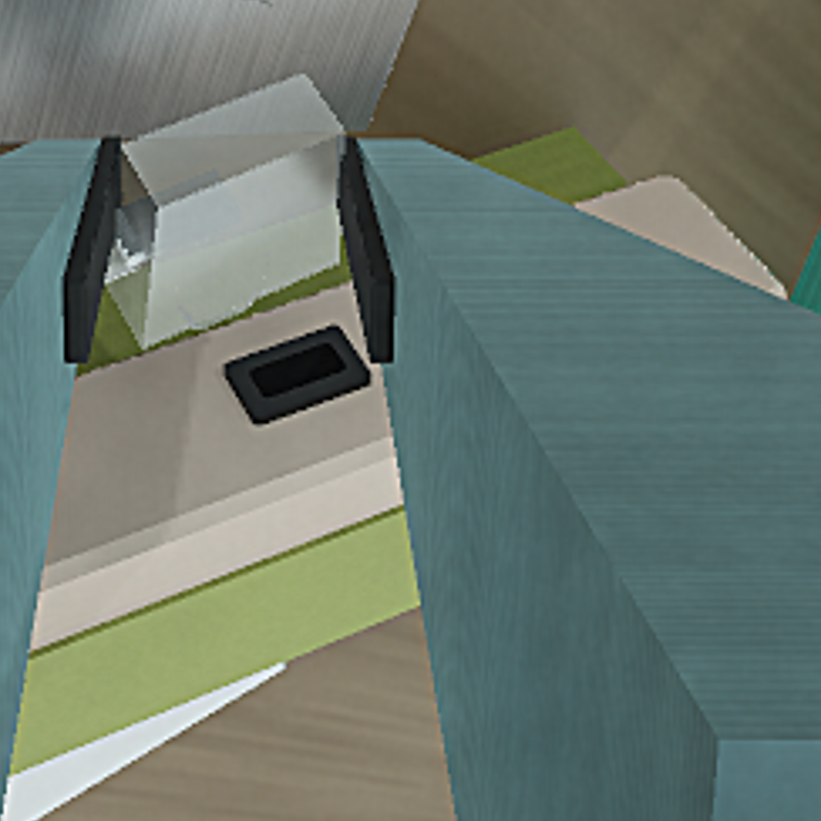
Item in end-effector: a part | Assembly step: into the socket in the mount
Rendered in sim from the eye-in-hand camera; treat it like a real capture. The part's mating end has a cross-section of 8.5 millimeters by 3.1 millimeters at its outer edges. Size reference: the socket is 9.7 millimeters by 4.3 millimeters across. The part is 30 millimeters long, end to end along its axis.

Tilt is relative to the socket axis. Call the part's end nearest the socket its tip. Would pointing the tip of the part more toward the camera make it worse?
No

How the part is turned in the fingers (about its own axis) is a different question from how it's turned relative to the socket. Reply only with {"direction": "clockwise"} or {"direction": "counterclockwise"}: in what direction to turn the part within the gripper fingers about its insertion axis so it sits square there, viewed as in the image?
{"direction": "clockwise"}

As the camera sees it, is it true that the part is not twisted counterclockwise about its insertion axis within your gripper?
No

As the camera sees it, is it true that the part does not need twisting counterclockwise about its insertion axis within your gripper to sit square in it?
Yes

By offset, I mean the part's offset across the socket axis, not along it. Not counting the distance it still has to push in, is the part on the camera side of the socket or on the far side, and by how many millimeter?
On the far side, 1 mm.

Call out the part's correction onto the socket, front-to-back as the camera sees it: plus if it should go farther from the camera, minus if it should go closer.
-1 mm

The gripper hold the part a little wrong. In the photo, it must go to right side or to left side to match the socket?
Right side

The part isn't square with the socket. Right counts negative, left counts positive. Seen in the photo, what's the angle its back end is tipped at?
-3°

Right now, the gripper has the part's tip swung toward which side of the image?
Left

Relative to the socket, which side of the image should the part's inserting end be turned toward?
Right
